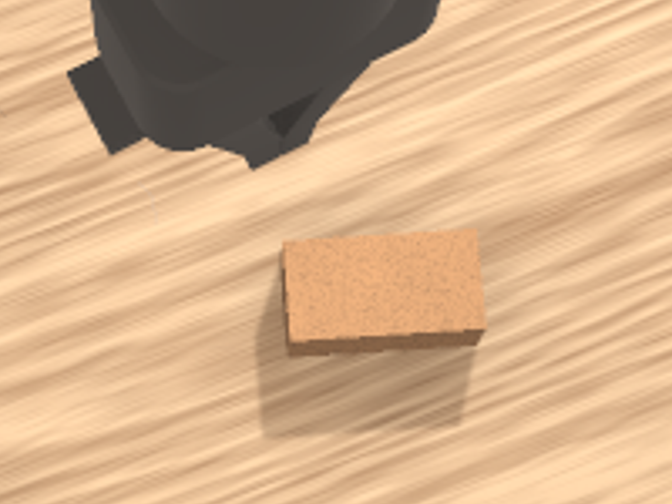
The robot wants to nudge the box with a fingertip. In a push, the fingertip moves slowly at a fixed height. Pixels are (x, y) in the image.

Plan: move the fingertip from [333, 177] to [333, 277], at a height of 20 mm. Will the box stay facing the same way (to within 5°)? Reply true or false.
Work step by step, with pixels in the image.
In the image, it goes mostly down.
The center of mass is at [380, 294]. Projected to the push's height, it's at [382, 289].
The push's line passes left of the center of mass.
Pushing down, left of the center of mass, turns it counterclockwise.
Answer: false
